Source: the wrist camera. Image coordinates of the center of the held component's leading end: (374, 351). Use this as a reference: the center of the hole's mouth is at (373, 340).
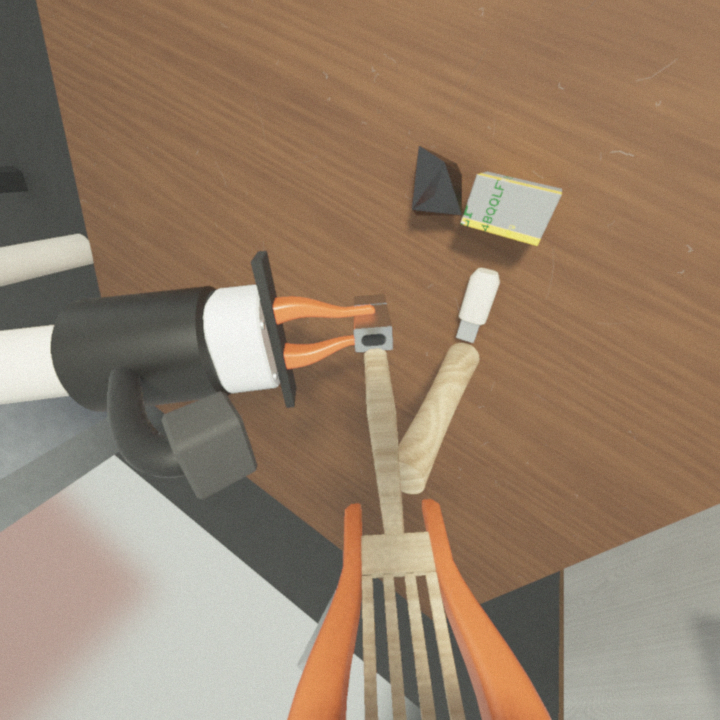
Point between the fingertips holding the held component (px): (391, 505)
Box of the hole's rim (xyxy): [361, 333, 386, 346]
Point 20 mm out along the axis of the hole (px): (375, 357)
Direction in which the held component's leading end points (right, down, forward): [-0.01, -0.51, 0.86]
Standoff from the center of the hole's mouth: 13.2 mm
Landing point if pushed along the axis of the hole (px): (373, 340)
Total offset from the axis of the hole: 0.0 mm
